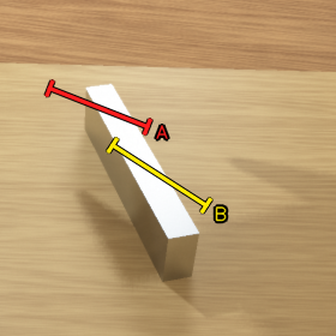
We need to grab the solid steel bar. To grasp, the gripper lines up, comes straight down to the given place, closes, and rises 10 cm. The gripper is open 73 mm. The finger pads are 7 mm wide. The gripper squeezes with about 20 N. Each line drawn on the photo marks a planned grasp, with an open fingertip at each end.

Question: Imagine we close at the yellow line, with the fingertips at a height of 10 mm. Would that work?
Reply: No.
